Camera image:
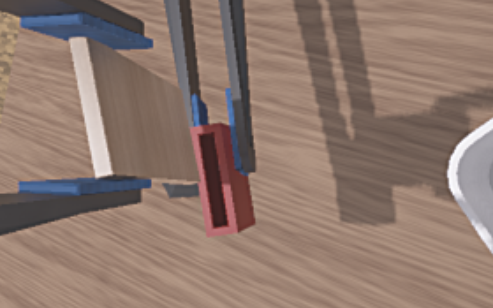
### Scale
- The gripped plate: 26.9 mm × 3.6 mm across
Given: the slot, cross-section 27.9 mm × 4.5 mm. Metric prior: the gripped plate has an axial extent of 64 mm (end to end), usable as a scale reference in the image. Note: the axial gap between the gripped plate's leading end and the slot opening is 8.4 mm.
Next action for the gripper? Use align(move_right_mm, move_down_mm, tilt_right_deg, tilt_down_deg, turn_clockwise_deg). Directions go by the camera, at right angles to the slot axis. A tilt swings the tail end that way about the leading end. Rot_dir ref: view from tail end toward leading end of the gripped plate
align(6.1, 12.3, 0, 2, 3)
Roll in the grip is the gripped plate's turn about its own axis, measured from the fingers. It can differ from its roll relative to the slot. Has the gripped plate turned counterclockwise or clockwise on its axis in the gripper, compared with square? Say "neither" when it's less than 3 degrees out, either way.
Counterclockwise
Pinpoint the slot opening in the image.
(213, 179)
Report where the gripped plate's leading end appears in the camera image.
(185, 137)
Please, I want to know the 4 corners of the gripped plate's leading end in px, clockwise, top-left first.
(170, 92), (181, 89), (201, 182), (189, 184)
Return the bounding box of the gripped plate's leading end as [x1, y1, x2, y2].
[170, 89, 201, 184]
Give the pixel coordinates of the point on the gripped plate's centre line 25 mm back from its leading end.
(157, 127)
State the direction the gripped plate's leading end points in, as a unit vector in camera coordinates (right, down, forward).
[0.21, 0.05, 0.98]
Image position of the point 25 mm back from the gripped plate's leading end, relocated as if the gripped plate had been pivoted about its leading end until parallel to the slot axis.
(156, 131)
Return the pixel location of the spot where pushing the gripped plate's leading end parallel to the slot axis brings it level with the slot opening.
(193, 138)
